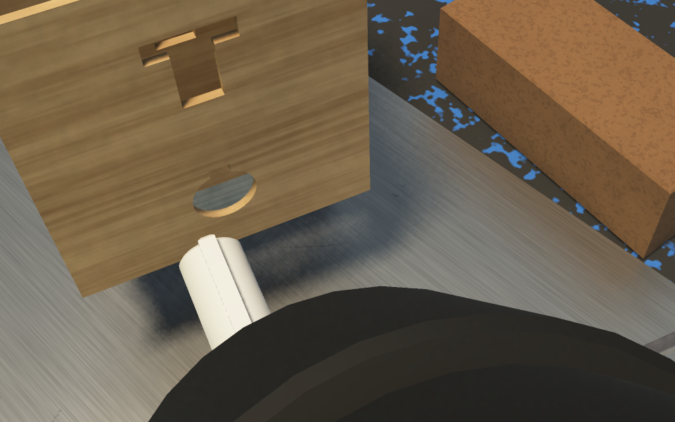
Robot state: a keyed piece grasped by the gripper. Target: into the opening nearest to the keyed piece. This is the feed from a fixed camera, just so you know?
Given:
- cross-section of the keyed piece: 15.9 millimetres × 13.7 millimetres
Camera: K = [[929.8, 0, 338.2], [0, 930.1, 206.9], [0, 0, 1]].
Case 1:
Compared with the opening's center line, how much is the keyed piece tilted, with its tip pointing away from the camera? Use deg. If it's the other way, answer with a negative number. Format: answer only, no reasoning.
-9.9
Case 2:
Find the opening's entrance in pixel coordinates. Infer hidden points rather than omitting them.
(225, 194)
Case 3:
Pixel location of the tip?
(208, 253)
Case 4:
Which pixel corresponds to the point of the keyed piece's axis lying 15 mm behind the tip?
(234, 314)
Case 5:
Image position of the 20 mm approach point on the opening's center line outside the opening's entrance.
(257, 264)
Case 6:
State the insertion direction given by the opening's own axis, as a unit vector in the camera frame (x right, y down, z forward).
[-0.40, -0.73, 0.55]
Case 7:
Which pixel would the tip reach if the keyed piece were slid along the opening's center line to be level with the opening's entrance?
(189, 206)
